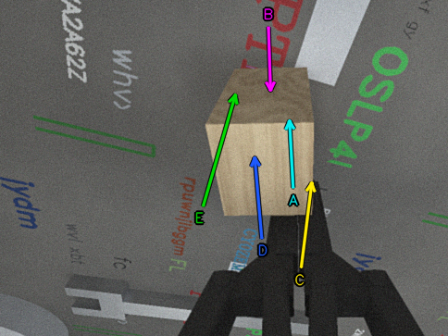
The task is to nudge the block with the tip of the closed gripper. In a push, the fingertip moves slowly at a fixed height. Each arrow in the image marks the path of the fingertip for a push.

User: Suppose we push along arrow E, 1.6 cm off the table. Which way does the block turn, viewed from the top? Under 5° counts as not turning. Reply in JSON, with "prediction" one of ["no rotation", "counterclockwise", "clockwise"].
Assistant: {"prediction": "clockwise"}
